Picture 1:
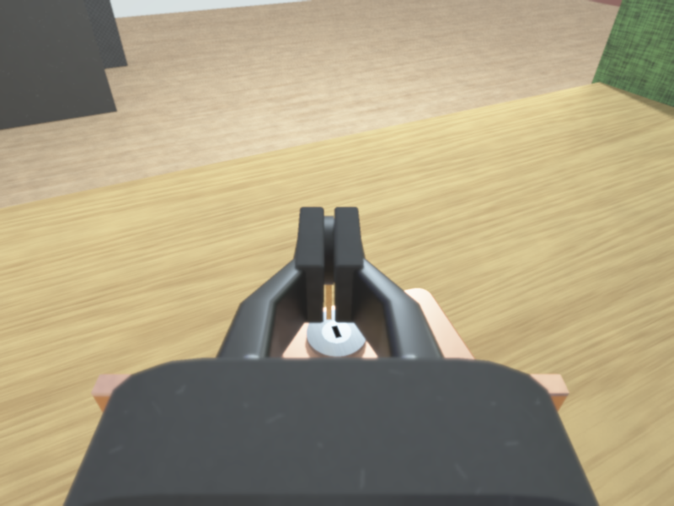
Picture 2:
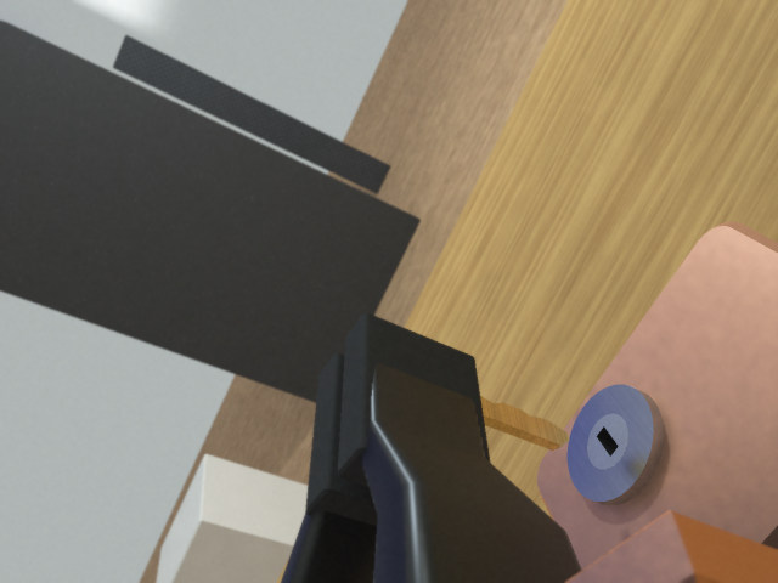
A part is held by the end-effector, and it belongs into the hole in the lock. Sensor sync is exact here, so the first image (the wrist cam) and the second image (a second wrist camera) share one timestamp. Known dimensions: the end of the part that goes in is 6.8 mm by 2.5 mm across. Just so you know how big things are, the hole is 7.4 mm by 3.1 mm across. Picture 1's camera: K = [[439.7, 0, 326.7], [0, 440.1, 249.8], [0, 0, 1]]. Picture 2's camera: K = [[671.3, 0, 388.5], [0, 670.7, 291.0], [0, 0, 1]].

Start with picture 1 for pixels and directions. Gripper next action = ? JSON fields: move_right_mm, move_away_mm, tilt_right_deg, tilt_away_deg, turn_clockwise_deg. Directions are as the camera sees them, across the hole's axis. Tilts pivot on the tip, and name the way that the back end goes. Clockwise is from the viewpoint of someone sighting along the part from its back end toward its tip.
{"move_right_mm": 3.4, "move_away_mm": 0.8, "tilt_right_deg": 0, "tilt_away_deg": 0, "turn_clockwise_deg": -16}
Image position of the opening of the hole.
(336, 331)
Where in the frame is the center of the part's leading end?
(328, 318)
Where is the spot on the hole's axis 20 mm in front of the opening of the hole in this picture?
(337, 299)
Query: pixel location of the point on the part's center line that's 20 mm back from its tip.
(328, 284)
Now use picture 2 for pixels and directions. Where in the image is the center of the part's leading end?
(564, 439)
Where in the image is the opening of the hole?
(607, 441)
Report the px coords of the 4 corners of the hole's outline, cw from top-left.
(604, 426), (618, 446), (610, 457), (596, 436)
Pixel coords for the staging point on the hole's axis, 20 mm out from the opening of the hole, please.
(535, 412)
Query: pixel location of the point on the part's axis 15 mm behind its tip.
(509, 418)
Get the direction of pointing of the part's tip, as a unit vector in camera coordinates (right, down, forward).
[0.87, 0.37, 0.31]
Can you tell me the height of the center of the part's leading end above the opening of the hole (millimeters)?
9.4
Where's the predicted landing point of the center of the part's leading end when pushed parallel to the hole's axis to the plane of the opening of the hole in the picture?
(597, 452)
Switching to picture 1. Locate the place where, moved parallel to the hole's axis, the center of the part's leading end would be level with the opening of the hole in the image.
(328, 332)
